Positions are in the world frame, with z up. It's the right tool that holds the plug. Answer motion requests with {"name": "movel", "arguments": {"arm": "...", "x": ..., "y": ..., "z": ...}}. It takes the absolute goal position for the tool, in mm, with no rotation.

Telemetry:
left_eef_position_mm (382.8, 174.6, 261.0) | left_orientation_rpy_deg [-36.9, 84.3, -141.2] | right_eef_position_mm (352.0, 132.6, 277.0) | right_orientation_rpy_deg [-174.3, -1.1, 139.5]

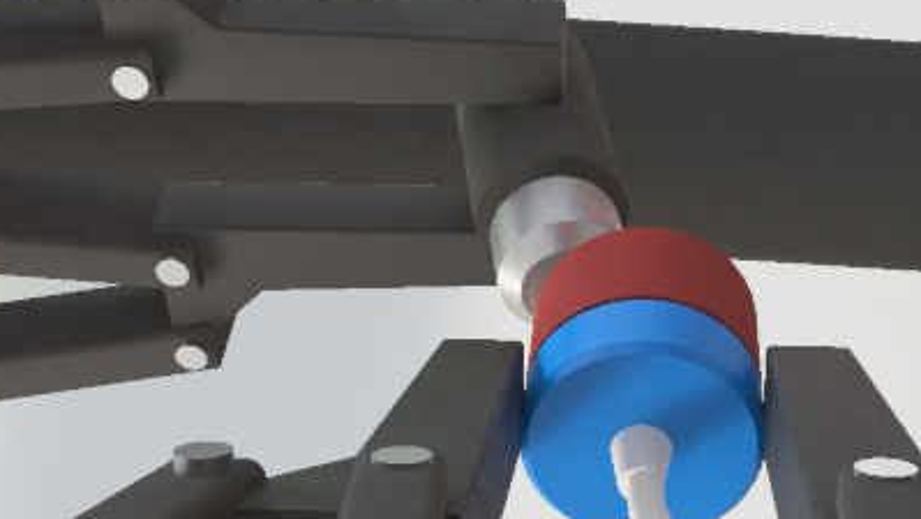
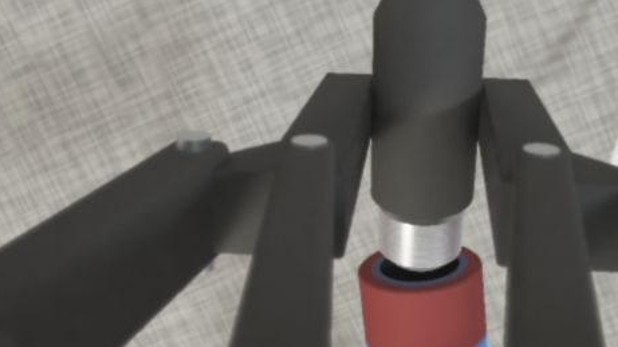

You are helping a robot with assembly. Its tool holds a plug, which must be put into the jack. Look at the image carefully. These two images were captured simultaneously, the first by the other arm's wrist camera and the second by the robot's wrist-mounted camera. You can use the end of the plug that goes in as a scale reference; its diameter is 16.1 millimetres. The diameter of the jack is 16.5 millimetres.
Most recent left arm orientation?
[-36.9, 84.3, -141.2]
